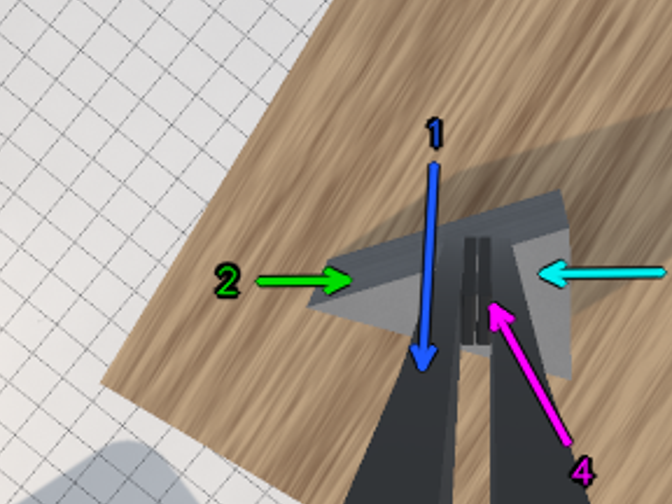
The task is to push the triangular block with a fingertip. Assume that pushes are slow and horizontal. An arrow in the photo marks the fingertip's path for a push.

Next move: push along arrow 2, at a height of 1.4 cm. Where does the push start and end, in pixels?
From (260, 281) to (346, 280)

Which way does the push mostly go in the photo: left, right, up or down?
right

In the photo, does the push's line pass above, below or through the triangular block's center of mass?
Through it

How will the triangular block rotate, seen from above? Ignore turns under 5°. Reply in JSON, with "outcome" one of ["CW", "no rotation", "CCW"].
{"outcome": "no rotation"}
